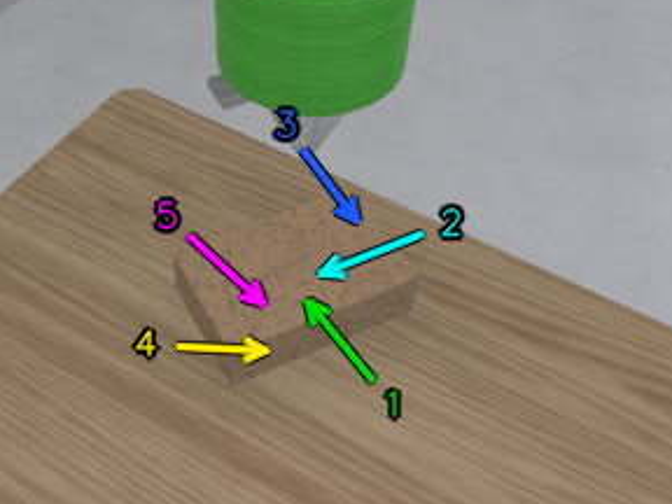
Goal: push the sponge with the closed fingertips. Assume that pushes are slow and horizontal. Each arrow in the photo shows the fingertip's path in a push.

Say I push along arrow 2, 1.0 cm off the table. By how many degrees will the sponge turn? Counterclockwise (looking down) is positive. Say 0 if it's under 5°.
0
